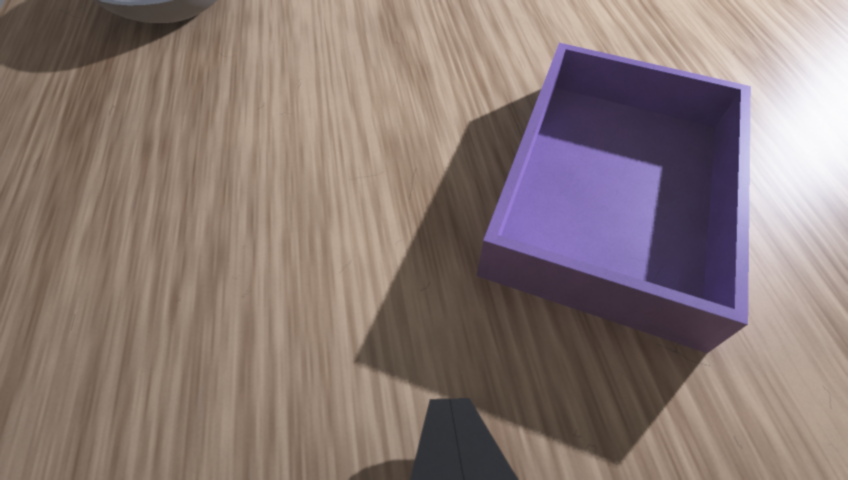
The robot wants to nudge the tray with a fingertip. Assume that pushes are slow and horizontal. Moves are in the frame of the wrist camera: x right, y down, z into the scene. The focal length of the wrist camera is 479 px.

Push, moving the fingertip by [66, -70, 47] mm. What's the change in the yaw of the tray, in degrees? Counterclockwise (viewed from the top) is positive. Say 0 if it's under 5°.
0

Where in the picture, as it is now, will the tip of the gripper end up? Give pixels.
[604, 196]

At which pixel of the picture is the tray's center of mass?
[618, 181]

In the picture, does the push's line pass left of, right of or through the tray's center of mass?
Through it
